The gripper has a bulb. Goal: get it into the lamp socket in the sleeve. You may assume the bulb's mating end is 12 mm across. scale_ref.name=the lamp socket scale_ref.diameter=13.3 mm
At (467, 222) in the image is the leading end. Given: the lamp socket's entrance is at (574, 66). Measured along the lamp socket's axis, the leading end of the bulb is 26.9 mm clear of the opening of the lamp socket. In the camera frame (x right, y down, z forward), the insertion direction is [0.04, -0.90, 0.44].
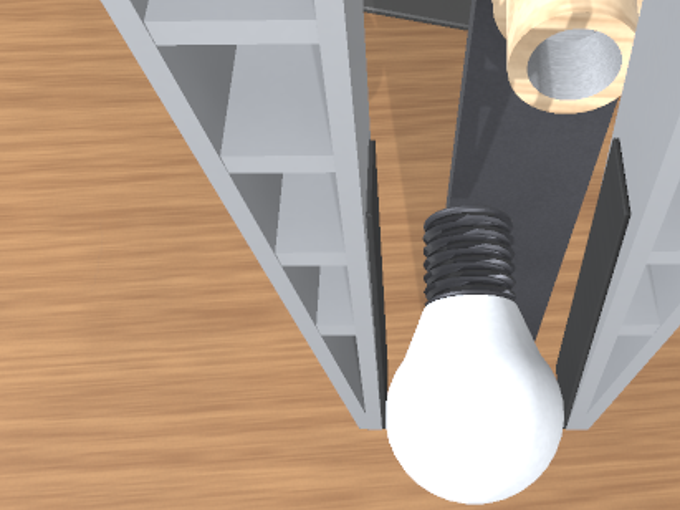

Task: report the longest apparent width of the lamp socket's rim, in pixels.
96
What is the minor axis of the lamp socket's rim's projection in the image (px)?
70
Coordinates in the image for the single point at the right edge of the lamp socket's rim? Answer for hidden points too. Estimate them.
(621, 62)
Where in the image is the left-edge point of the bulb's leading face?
(424, 225)
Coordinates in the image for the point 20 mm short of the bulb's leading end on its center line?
(472, 370)
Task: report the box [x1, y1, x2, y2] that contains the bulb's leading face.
[424, 203, 511, 239]
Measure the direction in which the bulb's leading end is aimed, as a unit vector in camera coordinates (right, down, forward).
[-0.01, -0.98, 0.22]
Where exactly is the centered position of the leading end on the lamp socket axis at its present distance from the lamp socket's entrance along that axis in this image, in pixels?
(583, 220)
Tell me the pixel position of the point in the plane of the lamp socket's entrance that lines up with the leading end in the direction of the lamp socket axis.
(468, 69)
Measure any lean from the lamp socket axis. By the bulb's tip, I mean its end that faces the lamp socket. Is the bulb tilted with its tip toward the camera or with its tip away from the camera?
It's tilted 14° with its tip toward the camera.
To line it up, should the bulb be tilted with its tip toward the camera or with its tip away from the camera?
Tilt it 14° with its tip away from the camera.
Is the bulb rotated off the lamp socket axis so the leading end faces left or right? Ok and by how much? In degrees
1° left
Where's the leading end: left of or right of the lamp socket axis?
Left
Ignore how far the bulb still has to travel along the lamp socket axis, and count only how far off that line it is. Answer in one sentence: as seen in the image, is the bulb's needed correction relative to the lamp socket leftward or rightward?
Its needed correction is rightward.
